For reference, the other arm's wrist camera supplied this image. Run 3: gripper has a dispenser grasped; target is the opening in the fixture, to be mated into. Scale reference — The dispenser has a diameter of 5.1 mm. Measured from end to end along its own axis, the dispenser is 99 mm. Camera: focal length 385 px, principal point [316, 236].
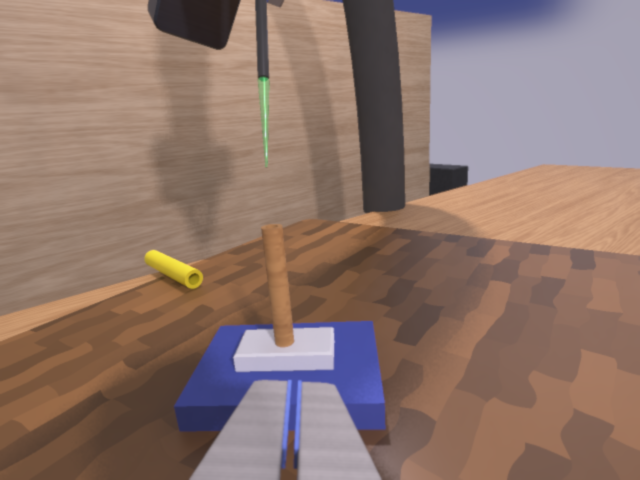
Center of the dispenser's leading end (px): [266, 167]
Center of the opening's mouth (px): [271, 226]
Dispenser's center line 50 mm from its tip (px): [262, 51]
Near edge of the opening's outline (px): [271, 228]
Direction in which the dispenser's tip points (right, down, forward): [0.04, 1.00, -0.05]
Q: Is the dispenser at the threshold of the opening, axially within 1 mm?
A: No
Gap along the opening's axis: 26 mm
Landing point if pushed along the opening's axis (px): [273, 226]
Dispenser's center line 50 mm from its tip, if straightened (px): [251, 36]
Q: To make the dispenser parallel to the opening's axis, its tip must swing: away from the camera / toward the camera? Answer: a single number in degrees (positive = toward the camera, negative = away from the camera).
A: -19
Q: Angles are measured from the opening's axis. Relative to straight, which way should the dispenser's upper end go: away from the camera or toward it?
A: Its upper end should go toward the camera.
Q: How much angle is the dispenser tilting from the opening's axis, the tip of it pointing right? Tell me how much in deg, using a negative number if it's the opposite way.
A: -4
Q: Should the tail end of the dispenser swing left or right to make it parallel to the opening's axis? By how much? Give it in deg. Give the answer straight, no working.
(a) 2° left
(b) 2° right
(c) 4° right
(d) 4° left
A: d
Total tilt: 20°
